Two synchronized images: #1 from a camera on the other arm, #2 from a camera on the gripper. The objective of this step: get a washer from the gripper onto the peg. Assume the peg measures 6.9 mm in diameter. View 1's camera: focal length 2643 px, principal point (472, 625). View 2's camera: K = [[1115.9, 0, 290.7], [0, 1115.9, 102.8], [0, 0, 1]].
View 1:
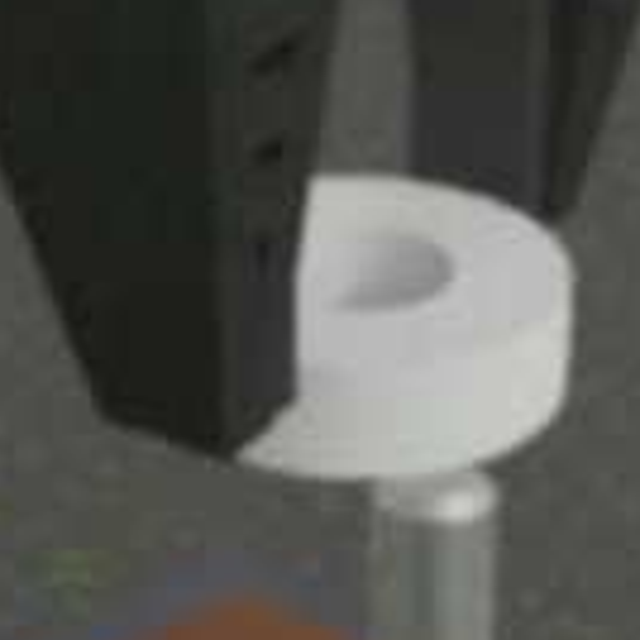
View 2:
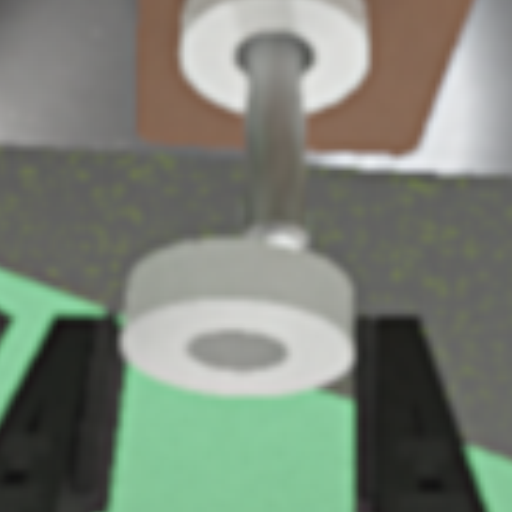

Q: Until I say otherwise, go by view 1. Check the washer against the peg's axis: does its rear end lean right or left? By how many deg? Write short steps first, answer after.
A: Leading end at (357, 375)
10 mm back along its center line: (360, 207)
If it were straight, that would be at (359, 203)
The difference has a component of 0.6 px right
At about 19.08 px/mm, that's 0.6 / 19.08 = 0.0 mm
Its rear end leans asin(0.0 / 10) = 0° that way
So: 0°

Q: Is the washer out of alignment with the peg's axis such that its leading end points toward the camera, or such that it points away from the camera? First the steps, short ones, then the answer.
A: Leading end at (357, 375)
10 mm back along its center line: (360, 207)
If it were straight, that would be at (359, 203)
The difference has a component of 3.7 px toward the camera
At about 7.25 px/mm, that's 3.7 / 7.25 = 0.5 mm
Its rear end leans asin(0.5 / 10) = 3° that way, so its leading end points away from the camera
So: Away
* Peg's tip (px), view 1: (434, 476)
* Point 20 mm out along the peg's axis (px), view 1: (444, 137)
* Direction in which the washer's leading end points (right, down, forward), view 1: [-0.04, 0.83, 0.56]
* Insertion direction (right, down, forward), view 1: [-0.03, 0.86, 0.52]
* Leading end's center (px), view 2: (241, 290)
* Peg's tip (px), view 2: (274, 248)
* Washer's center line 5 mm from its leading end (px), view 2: (238, 337)
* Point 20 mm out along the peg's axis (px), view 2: (274, 430)
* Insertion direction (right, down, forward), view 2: [-0.01, -0.79, 0.61]
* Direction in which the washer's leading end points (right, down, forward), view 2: [0.03, -0.81, 0.59]
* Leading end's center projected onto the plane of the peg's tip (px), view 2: (242, 234)
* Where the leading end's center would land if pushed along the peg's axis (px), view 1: (356, 483)
